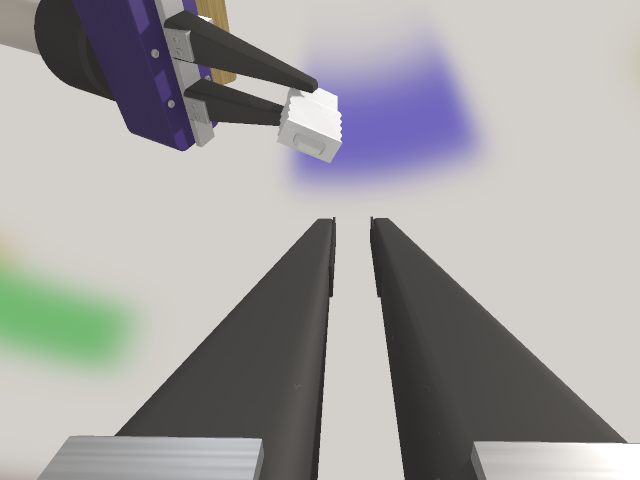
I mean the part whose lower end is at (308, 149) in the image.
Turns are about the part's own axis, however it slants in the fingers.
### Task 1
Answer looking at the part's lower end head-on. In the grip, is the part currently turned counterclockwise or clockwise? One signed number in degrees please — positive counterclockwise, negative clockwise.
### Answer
-25
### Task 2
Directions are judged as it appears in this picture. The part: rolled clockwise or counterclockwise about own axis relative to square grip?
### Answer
clockwise
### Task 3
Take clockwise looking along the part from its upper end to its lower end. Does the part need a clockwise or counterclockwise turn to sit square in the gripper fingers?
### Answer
clockwise
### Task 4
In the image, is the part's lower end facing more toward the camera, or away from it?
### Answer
toward
